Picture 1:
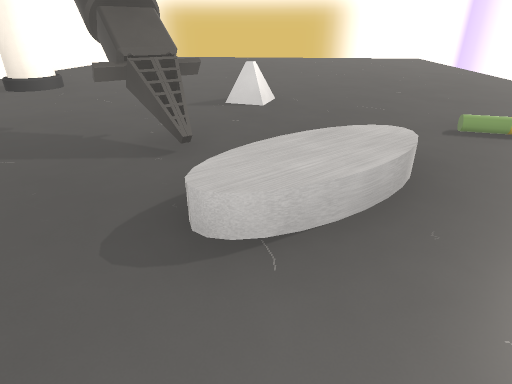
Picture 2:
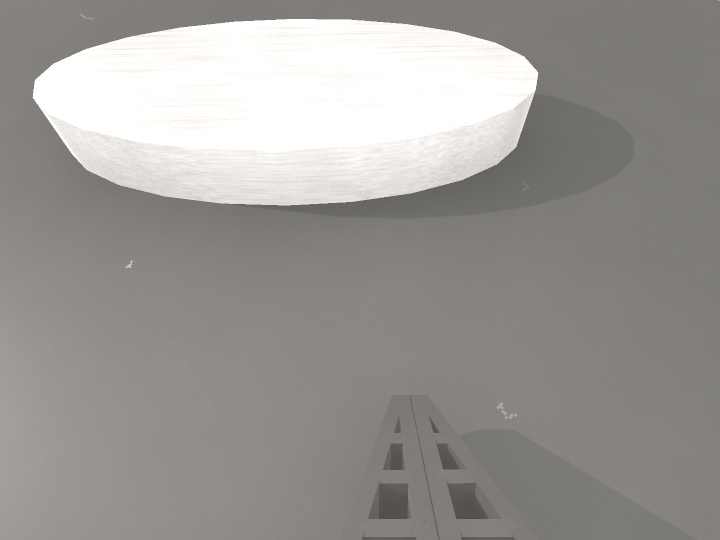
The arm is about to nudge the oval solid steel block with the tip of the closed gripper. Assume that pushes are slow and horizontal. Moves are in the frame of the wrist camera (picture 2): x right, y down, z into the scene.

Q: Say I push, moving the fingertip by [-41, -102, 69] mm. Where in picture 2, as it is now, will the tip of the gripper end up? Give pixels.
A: [282, 91]

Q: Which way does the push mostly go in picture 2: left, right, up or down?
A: up

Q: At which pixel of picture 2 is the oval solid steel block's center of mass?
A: [290, 106]

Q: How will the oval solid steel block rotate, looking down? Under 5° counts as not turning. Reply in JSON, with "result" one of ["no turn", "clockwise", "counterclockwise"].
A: {"result": "no turn"}

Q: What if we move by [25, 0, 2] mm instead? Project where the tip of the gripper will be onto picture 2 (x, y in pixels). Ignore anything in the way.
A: [513, 408]
